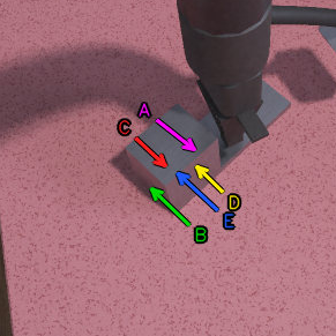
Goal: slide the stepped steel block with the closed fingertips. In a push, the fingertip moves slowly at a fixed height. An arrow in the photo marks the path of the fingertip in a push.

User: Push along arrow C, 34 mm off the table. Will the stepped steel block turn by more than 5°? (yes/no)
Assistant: yes
